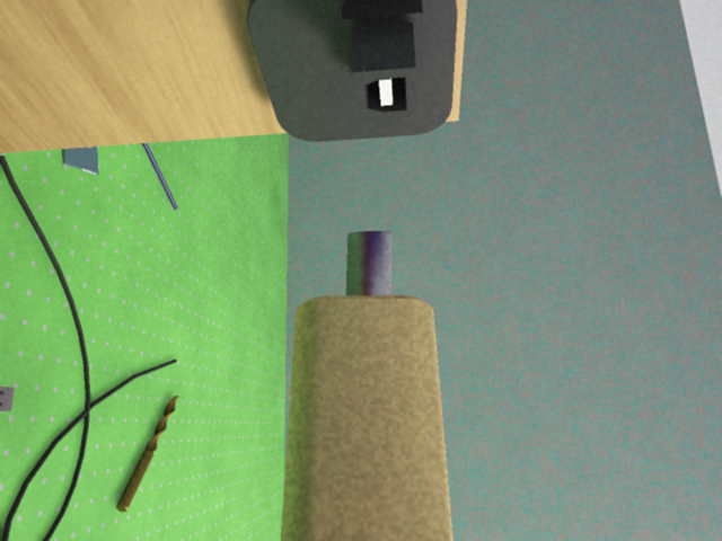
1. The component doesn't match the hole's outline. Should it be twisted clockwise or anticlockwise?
anticlockwise
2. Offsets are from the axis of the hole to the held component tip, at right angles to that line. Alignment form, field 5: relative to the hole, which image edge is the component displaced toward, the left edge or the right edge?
Left edge
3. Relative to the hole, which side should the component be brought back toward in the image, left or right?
Right
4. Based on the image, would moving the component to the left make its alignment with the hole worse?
Yes
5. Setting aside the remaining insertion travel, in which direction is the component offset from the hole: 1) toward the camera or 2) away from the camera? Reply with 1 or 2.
2
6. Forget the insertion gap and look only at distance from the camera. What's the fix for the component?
Move it toward the camera.
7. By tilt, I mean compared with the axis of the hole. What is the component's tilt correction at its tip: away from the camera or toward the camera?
The tip needs 11.2° away from the camera.
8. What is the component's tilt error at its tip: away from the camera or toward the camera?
The tip is off by 11.2° toward the camera.
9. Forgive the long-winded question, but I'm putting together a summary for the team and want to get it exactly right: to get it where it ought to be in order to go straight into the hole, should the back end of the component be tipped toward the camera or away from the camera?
Toward
